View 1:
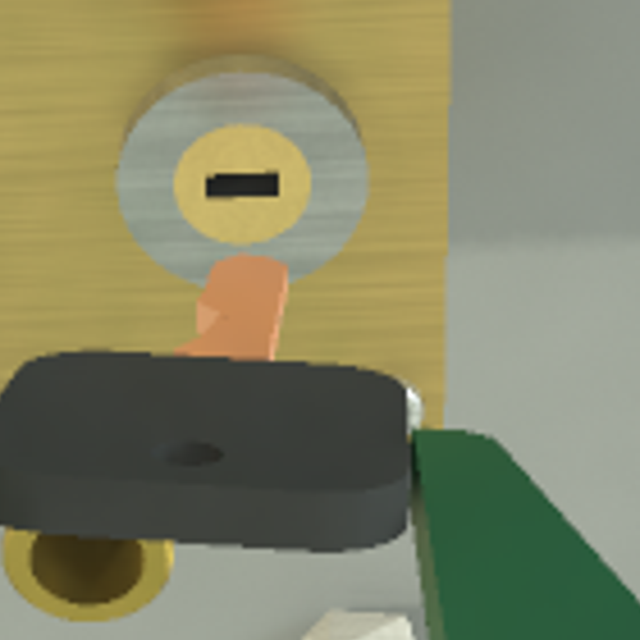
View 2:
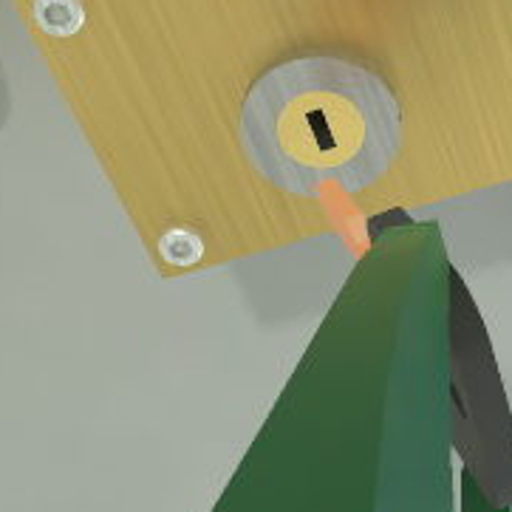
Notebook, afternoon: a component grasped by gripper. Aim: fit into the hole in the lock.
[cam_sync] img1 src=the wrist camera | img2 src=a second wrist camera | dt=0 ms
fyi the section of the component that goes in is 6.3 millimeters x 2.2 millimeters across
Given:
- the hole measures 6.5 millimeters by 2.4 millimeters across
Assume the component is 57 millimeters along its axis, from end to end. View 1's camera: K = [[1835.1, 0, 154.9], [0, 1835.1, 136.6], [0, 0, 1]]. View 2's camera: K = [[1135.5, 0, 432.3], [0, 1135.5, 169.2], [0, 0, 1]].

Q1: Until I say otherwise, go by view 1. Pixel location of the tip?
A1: (251, 268)
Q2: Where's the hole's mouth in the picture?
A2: (242, 185)
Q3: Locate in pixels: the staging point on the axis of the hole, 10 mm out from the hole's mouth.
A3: (245, 242)
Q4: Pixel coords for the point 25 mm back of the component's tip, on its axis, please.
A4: (226, 349)
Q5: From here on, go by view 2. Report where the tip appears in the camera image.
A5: (324, 189)
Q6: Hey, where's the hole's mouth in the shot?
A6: (321, 130)
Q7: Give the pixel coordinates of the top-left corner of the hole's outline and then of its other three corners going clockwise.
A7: (304, 113), (321, 108), (337, 146), (320, 151)
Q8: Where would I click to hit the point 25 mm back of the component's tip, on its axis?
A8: (382, 267)
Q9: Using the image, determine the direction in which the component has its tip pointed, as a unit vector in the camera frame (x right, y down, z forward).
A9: [-0.33, -0.33, 0.88]
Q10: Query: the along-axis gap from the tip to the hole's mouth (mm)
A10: 16
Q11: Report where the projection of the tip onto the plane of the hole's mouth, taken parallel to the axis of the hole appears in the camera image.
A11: (327, 130)
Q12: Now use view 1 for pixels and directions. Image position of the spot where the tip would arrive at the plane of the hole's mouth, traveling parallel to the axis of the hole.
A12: (245, 176)
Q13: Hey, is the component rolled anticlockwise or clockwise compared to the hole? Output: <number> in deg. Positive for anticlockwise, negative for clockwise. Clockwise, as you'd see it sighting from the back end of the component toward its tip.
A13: -4
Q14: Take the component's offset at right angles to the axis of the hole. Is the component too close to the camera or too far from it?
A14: Too close
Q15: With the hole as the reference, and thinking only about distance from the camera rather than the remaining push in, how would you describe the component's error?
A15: Closer to the camera than the target
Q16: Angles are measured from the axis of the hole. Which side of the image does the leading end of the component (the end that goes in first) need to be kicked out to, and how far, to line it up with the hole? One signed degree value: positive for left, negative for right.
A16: 5°
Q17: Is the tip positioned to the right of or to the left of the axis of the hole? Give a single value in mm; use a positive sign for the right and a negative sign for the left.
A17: 0
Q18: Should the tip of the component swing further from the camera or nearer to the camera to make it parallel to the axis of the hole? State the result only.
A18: Nearer
